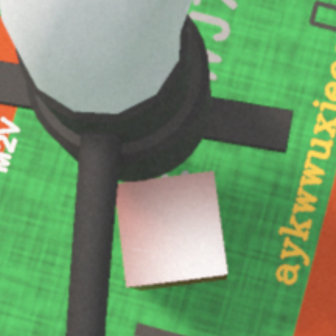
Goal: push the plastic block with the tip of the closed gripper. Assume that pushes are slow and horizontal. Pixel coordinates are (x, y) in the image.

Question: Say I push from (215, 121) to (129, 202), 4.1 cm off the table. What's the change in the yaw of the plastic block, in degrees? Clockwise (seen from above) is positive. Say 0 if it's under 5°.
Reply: -24
